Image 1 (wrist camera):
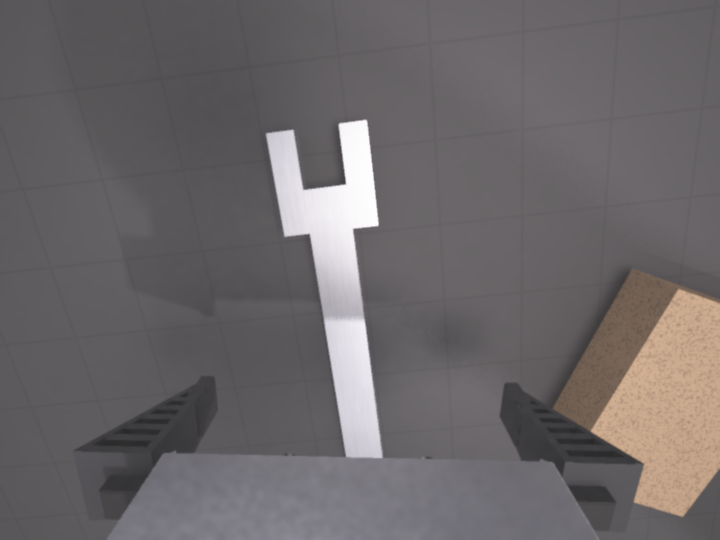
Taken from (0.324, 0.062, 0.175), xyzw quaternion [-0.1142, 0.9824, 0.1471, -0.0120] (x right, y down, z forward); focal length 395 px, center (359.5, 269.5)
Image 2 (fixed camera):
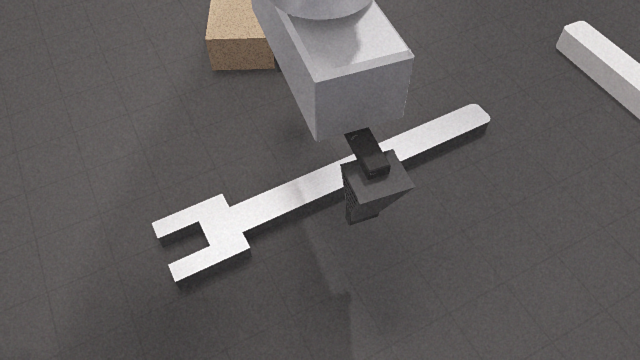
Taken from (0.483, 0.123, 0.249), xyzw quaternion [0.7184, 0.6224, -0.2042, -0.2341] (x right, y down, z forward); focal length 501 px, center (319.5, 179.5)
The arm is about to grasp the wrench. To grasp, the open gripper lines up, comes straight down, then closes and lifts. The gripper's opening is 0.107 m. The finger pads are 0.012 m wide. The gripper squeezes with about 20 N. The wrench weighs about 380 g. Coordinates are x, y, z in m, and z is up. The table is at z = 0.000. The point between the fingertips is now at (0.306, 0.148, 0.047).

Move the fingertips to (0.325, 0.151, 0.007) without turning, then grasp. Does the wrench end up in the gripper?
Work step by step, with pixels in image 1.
Open fingertips: (206, 339) and (433, 344)
Their height above the table: 0.007 m
Way in: clear.
The fingers overlap it by 0.004 m from their tips.
Width at the pads: 0.019 m
Once gripped, the pads press on it about 5° from head-on.
Weight: about 380 g
Center of mass: (349, 345), 0.002 m horizontally from the middle of where it's gripped
The pads can hold that.
Answer: Yes
